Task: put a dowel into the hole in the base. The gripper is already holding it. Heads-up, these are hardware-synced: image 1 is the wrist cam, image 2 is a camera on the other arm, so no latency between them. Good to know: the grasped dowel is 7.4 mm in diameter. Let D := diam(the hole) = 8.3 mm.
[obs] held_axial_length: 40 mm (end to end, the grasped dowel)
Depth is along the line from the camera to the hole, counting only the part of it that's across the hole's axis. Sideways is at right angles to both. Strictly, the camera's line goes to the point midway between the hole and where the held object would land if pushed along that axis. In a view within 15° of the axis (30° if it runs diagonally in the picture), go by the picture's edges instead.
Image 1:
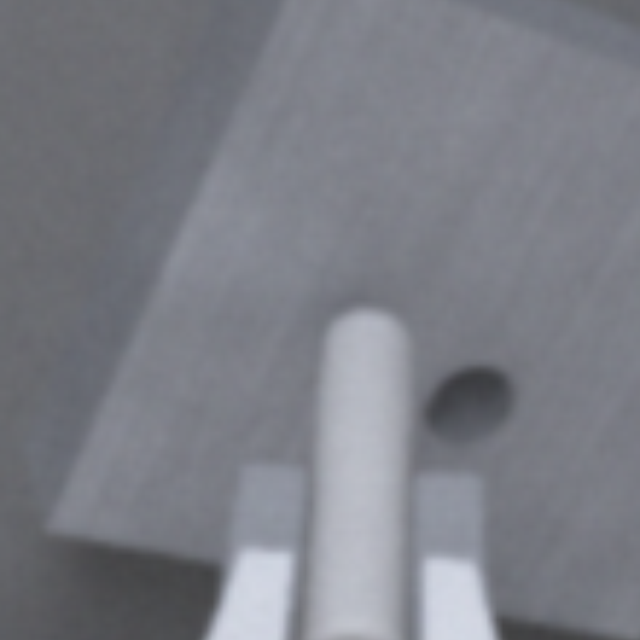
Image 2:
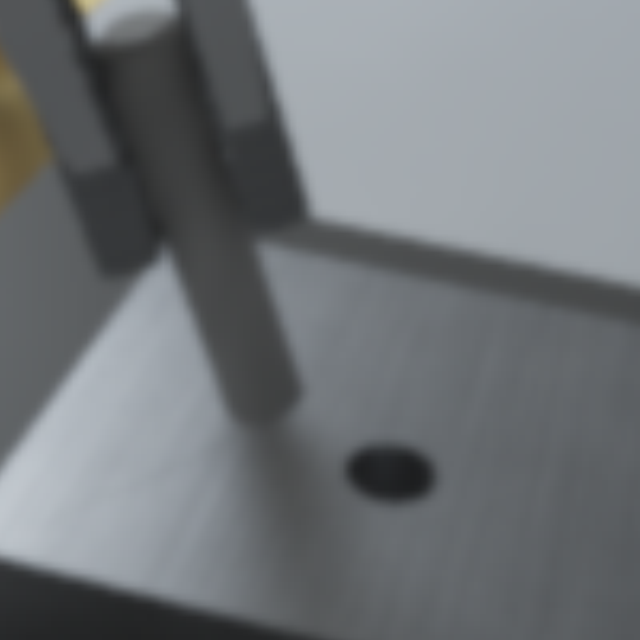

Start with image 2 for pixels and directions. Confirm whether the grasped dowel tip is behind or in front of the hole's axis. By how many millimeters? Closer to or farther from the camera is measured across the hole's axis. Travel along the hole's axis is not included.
6 mm behind
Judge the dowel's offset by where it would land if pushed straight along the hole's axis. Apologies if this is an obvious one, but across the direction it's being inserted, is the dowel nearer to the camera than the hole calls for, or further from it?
further
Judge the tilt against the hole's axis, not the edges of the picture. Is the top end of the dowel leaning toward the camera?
Yes
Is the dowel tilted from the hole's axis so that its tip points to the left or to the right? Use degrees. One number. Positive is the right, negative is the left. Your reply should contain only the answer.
18
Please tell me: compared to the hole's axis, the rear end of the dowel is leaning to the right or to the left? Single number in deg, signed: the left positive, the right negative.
18
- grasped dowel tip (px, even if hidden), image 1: (367, 343)
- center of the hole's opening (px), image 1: (470, 406)
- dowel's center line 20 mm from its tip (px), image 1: (361, 487)
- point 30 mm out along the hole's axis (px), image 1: (603, 626)
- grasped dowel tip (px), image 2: (266, 405)
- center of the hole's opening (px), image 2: (391, 472)
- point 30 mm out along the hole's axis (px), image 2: (429, 179)
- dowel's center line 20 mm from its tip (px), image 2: (206, 229)
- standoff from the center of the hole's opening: 1 mm
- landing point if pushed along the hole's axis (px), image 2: (266, 415)
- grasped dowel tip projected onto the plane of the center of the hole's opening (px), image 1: (364, 336)
